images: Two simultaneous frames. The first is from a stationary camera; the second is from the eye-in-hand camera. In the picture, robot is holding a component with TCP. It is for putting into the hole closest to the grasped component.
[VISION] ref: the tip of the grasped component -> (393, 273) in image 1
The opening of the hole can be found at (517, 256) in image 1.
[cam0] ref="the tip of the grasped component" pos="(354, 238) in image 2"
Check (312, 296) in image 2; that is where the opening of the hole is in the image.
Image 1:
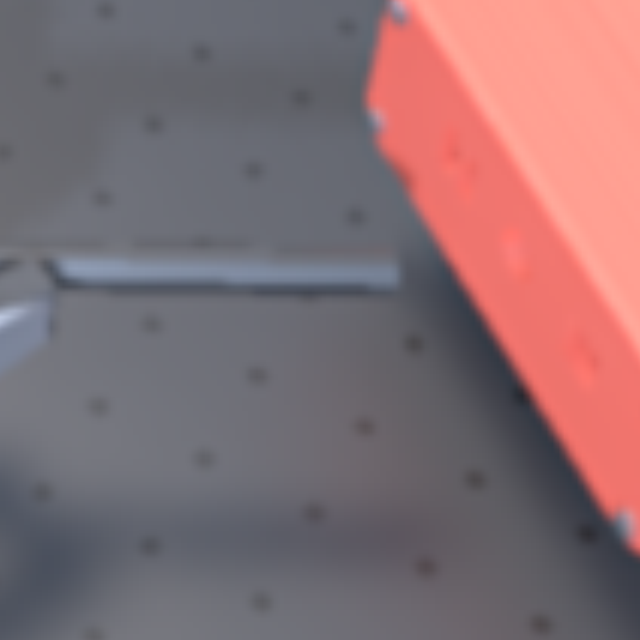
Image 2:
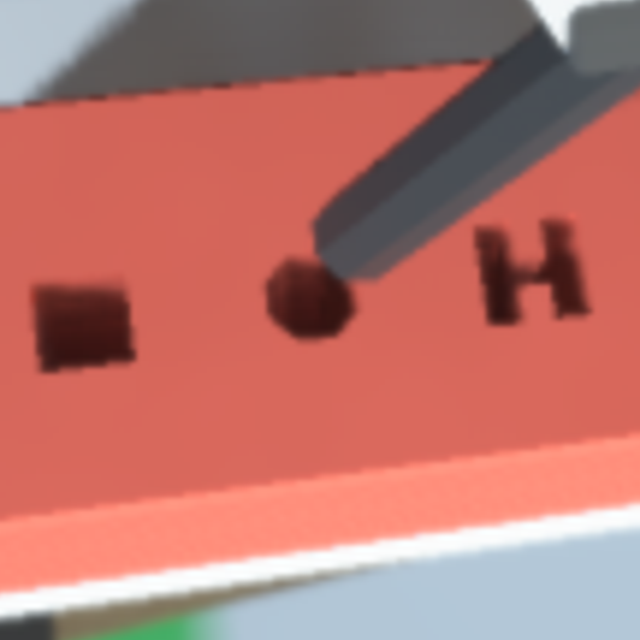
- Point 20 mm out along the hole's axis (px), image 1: (412, 288)
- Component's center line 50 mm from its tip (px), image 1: (96, 266)
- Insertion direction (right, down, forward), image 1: [0.94, -0.24, 0.23]
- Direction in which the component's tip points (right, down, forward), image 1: [1.00, 0.02, -0.02]
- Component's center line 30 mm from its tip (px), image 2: (505, 120)
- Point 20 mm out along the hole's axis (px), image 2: (315, 238)
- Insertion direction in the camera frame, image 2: [-0.19, 0.22, 0.96]
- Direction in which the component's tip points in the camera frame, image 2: [-0.53, 0.25, 0.81]
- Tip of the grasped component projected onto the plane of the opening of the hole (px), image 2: (346, 302)
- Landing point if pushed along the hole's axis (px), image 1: (509, 238)

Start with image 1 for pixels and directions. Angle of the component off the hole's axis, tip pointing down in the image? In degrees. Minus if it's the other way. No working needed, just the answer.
+18

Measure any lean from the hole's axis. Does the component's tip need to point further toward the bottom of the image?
No

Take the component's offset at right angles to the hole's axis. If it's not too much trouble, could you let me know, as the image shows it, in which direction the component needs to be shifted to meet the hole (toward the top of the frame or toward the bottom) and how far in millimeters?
Toward the bottom of the frame, 3.3 mm

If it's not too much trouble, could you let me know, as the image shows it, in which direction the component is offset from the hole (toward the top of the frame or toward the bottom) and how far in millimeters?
Toward the top of the frame, 3.3 mm

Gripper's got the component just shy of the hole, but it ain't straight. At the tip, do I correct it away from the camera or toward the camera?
Away
